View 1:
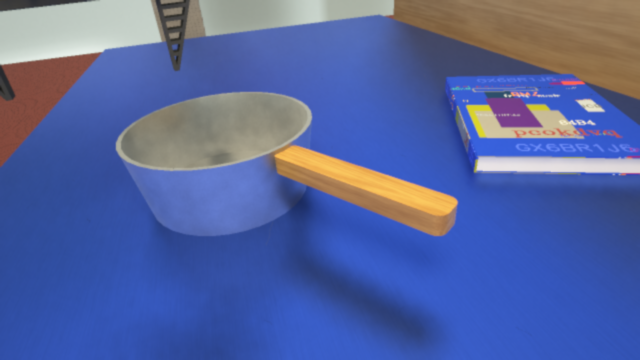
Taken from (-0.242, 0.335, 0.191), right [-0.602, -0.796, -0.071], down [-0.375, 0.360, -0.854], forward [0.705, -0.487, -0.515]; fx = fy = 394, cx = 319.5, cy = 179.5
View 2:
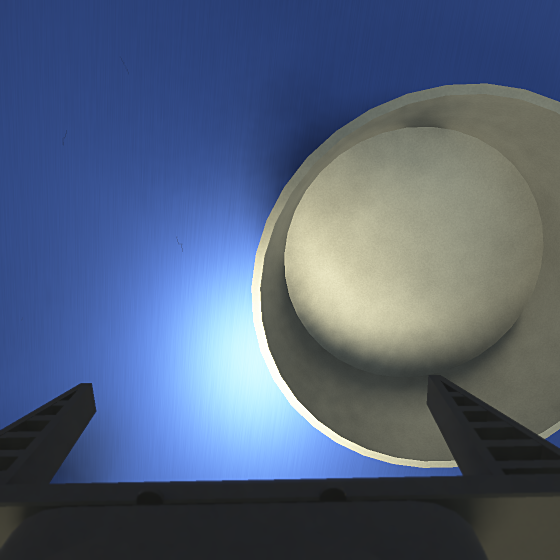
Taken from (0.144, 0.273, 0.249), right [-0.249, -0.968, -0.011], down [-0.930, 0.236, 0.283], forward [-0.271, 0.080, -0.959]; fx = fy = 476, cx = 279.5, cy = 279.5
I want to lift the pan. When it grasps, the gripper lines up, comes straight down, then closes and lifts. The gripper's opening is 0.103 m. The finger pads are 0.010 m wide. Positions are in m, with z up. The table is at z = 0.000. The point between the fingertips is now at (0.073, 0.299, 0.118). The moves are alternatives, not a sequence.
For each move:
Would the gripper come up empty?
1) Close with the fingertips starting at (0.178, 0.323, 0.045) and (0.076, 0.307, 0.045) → Yes.
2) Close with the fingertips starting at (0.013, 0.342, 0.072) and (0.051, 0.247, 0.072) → Yes.
